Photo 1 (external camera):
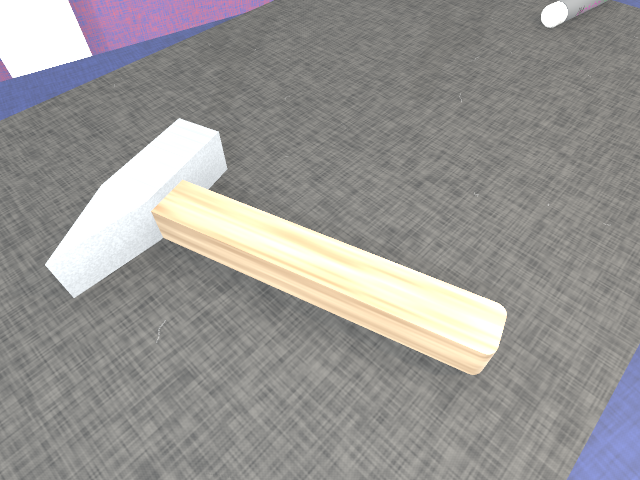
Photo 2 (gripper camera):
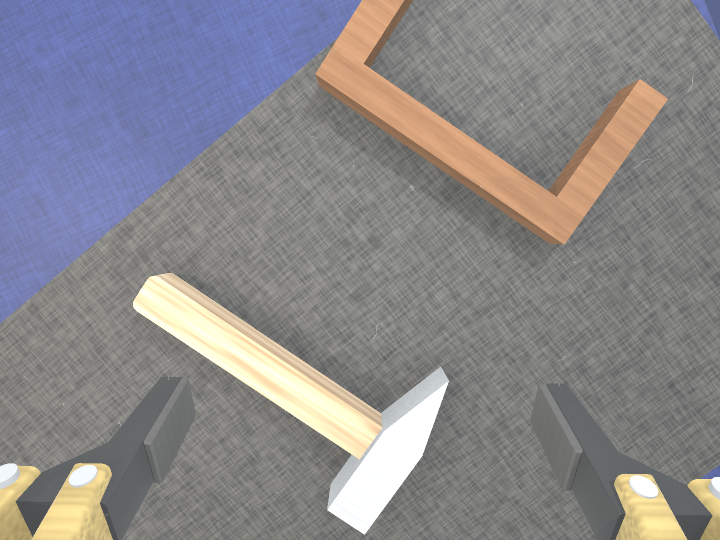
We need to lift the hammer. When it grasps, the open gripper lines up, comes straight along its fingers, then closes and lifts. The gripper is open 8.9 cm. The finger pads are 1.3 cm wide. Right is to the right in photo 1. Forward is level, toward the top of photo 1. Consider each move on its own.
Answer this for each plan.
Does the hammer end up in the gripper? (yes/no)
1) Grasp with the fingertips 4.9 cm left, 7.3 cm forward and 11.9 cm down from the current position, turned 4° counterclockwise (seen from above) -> no
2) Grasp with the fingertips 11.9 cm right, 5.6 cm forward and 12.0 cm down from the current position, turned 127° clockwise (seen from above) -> no
